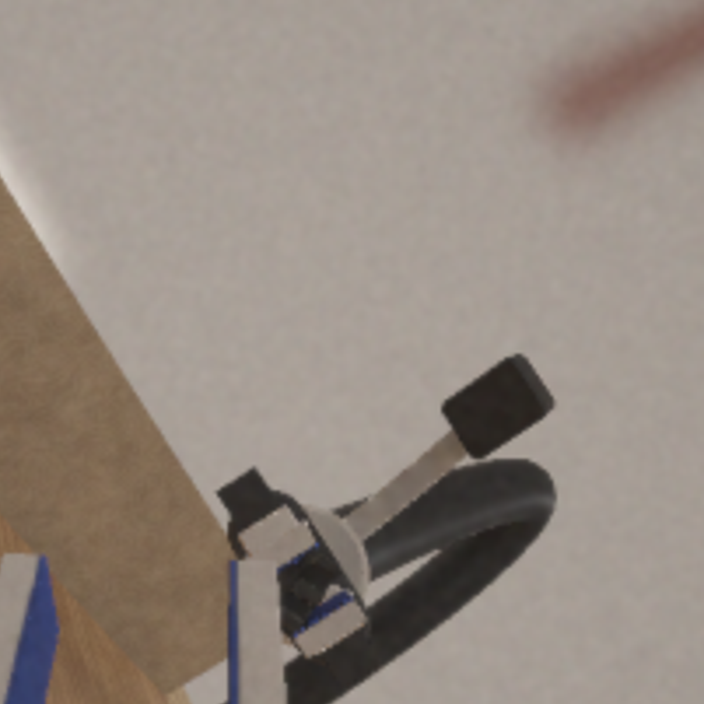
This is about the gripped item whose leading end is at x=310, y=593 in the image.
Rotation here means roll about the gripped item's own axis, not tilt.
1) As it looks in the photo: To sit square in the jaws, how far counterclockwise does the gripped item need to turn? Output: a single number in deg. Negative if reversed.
-22

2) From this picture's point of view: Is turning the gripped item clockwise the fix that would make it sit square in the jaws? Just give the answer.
Yes
